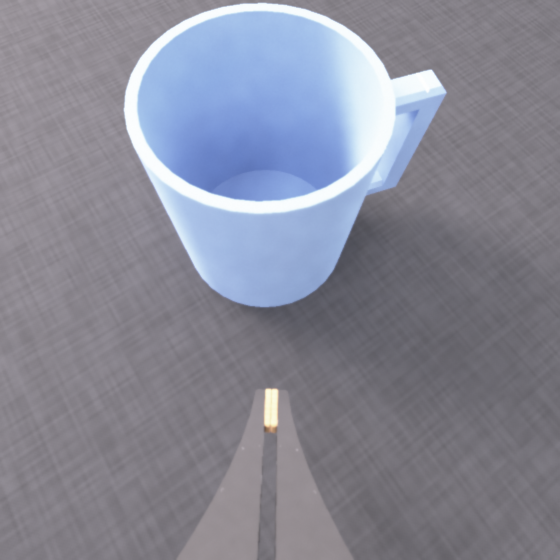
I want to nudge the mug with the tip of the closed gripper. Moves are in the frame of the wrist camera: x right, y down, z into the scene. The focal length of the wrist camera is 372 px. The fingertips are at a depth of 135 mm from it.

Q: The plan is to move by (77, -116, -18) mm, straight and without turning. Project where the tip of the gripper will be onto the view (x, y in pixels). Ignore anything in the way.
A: (515, 39)

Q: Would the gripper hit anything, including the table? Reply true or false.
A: false

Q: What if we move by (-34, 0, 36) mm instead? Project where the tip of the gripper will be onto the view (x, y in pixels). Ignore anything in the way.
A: (199, 369)

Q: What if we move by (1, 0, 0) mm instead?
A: (274, 392)

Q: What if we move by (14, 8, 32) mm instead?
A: (305, 389)

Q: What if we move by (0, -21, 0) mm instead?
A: (271, 336)
